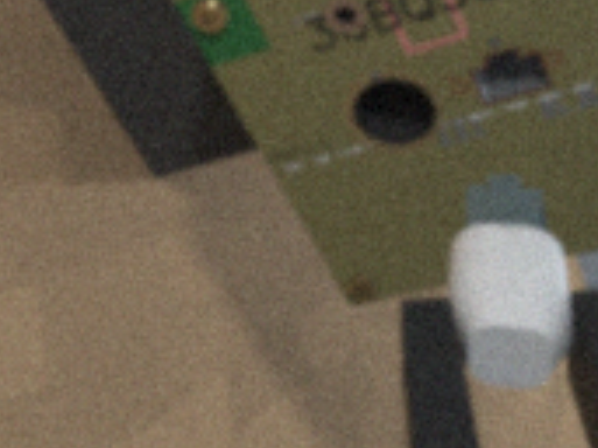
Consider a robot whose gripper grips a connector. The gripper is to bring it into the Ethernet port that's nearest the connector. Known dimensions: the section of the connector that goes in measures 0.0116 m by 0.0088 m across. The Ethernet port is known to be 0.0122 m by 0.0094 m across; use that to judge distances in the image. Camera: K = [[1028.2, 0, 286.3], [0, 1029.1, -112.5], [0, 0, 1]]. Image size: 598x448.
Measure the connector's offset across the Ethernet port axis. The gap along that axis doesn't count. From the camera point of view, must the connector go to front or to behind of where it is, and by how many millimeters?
To front, 4 mm

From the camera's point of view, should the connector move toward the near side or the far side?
Toward the near side.

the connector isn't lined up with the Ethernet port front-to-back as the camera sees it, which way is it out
back, away from the camera

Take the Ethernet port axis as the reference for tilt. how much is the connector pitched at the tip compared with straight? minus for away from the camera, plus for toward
-8°

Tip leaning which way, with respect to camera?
Away from the camera.

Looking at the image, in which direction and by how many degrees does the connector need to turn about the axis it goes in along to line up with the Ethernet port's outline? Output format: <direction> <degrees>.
counterclockwise 21

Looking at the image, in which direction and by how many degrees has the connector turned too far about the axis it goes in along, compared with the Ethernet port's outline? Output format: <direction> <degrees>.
clockwise 21

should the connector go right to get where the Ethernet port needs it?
yes

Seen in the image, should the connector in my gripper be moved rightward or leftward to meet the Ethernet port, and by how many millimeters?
Rightward, 3 mm

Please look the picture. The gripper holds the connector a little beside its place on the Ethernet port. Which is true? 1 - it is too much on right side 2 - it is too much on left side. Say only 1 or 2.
2
